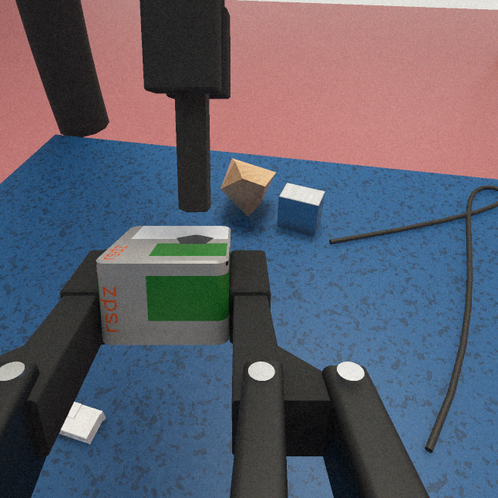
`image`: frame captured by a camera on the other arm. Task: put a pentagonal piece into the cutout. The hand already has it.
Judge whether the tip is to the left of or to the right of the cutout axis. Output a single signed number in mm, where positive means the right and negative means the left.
0.4

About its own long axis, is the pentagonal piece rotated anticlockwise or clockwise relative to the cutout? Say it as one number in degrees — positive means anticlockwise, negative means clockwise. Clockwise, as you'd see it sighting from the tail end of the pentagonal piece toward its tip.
12

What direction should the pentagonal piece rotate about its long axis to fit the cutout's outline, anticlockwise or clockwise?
Clockwise

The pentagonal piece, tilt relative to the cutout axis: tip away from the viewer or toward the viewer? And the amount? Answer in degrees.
Away, 1 deg

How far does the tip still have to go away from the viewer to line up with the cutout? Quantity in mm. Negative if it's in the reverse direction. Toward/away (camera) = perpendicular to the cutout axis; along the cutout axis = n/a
-2.3

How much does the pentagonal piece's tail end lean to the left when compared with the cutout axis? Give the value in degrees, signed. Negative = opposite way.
0
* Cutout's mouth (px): (194, 239)
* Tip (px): (195, 209)
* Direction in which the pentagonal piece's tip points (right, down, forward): [0.00, 0.97, 0.24]
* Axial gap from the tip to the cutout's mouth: 7.6 mm
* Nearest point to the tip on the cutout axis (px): (193, 211)
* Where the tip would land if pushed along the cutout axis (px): (196, 237)
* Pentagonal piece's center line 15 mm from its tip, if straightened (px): (194, 152)
